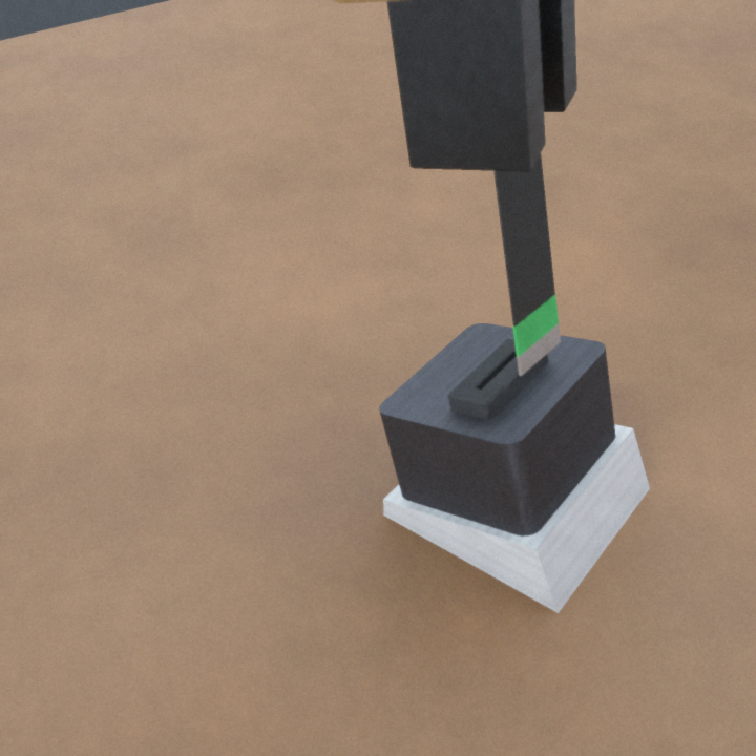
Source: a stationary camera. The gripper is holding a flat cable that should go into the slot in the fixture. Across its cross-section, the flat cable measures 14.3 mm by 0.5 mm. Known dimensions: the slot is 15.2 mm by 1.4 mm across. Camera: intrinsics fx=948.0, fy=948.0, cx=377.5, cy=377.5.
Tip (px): (540, 358)
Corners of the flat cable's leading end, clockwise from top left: (519, 375), (557, 341), (560, 342), (521, 375)
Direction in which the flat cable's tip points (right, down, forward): [0.18, 0.87, 0.46]
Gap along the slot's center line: 10.8 mm
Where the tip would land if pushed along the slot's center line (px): (547, 405)
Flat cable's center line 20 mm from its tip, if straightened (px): (525, 262)
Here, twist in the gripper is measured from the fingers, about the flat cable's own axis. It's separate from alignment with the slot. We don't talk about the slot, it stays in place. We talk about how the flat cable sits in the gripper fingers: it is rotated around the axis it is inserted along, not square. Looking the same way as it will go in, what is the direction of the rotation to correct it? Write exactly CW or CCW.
CCW
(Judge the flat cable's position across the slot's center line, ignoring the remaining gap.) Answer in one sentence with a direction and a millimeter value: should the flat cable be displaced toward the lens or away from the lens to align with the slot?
It should be displaced 16.8 mm away from the lens.
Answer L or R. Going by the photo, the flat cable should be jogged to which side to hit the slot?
L
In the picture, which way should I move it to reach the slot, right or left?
left
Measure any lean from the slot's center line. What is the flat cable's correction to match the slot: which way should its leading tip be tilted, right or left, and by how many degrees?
Right, 2.3 degrees
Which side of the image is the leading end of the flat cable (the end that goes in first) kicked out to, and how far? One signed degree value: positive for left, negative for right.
2.3°
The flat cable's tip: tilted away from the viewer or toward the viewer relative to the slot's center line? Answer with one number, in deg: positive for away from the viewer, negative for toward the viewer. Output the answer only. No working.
-3.2
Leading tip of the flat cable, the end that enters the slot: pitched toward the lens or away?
Toward the lens
